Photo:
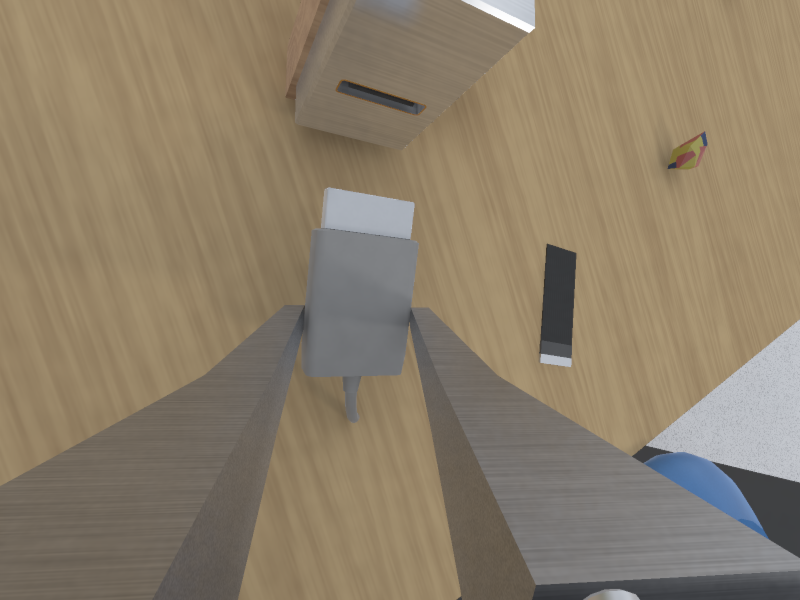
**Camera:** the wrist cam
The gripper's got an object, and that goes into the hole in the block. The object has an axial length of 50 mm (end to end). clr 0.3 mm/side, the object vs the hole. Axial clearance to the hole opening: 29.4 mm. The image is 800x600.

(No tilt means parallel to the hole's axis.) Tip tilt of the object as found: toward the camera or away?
As found, the tip is tilted 13° toward the camera.
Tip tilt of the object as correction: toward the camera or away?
As correction, the tip should be tilted 13° away from the camera.
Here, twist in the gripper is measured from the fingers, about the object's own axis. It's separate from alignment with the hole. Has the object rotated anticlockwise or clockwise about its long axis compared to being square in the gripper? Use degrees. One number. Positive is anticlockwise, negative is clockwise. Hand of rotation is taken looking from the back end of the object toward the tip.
-18
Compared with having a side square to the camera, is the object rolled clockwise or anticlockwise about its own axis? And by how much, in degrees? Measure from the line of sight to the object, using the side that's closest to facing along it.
19 degrees clockwise
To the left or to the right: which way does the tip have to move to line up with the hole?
right
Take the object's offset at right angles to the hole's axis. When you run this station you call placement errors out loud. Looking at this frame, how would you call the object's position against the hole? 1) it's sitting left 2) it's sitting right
1
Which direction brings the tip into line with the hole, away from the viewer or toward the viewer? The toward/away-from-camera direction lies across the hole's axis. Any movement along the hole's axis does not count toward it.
away
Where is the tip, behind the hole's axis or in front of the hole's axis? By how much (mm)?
1.5 mm in front
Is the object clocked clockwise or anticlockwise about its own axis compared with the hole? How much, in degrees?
2 degrees anticlockwise
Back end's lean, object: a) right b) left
b
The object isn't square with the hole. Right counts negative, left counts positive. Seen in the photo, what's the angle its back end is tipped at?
5°
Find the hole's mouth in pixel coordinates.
(382, 98)
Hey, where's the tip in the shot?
(371, 195)
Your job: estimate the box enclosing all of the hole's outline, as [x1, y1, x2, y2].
[336, 79, 426, 115]
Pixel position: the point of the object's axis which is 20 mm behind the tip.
(363, 268)
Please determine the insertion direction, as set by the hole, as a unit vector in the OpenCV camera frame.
[0.01, -0.99, 0.10]
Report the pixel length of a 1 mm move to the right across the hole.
3.5
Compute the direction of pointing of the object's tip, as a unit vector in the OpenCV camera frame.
[0.12, -0.99, -0.12]
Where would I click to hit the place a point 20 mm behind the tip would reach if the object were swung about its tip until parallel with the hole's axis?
(369, 267)
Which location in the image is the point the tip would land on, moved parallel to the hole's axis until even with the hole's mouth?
(372, 95)
